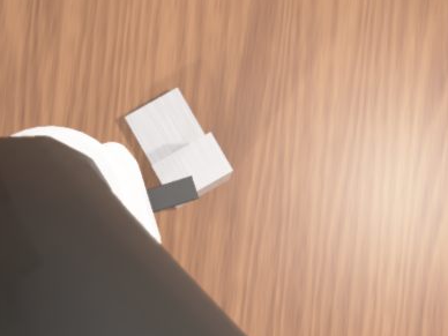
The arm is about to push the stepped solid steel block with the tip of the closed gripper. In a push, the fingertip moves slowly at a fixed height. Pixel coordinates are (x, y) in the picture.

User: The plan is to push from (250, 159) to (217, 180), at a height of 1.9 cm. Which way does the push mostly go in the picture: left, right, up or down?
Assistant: left

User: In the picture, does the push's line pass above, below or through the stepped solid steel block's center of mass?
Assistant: Below it

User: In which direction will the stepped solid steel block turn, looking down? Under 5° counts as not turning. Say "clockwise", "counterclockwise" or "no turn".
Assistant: clockwise
